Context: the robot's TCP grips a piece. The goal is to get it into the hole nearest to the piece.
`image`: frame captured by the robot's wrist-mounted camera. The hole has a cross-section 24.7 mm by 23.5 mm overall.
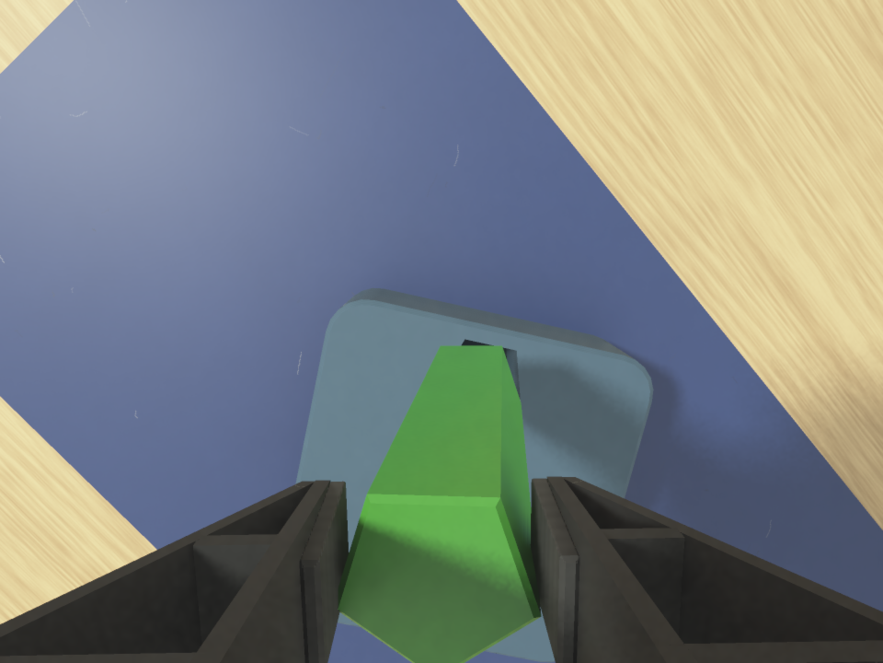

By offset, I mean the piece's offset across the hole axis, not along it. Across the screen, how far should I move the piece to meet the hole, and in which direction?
5 mm to the right
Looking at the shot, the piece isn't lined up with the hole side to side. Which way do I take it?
Right
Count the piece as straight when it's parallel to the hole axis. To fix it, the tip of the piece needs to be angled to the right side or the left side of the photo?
It needs to be angled to the left side.
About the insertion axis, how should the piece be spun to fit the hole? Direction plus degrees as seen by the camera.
CW 13°
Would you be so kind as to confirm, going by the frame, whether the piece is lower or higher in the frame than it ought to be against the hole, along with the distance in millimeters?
Higher, 7 mm
